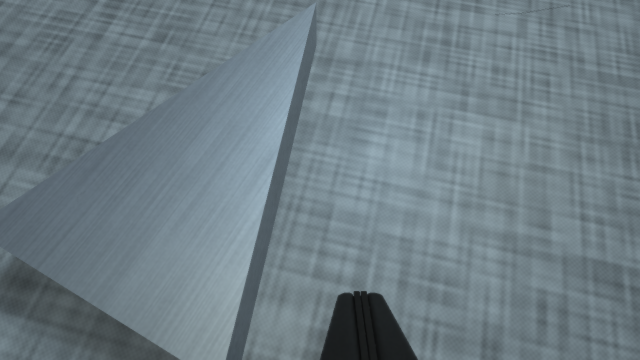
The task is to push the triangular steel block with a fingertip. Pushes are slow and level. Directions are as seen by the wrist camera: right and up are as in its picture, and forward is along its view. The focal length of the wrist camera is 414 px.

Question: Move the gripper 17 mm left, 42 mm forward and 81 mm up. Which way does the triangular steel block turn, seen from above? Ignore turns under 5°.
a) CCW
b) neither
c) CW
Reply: a
